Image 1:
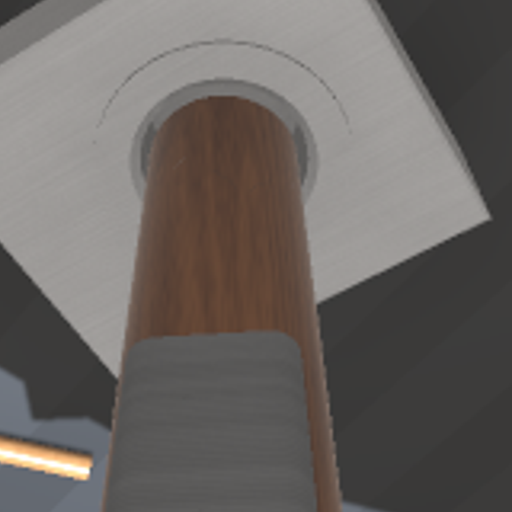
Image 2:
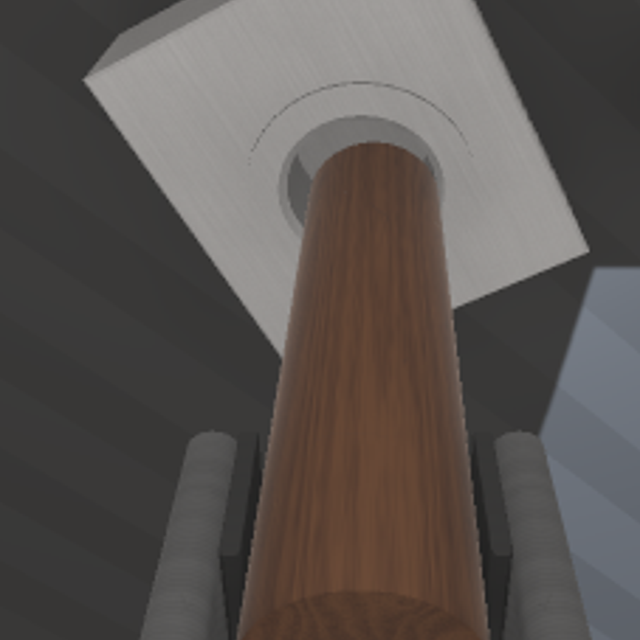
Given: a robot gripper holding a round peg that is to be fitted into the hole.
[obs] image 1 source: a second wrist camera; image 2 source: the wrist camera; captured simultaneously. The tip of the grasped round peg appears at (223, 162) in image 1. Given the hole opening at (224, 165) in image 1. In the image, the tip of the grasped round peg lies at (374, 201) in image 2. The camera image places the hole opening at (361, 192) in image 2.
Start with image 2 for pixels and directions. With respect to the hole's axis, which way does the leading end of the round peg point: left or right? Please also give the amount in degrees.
Right, 1.1 deg

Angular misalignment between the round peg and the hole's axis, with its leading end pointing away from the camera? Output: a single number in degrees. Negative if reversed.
0.0

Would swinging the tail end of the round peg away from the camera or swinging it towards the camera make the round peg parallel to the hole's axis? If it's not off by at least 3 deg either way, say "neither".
neither

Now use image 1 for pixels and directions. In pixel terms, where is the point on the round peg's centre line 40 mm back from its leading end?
(222, 305)

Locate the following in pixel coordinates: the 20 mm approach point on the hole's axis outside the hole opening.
(223, 225)

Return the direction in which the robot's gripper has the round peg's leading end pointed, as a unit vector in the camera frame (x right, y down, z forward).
[0.00, -0.50, 0.87]

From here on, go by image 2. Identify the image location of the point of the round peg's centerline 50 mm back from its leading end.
(370, 363)

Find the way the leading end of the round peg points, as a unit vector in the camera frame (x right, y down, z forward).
[0.02, -0.48, 0.88]

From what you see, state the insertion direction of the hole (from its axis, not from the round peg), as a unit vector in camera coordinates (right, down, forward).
[0.00, -0.48, 0.88]

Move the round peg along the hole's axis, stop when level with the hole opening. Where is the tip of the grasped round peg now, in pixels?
(373, 192)

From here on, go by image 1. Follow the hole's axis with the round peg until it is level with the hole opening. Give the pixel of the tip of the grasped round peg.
(223, 153)
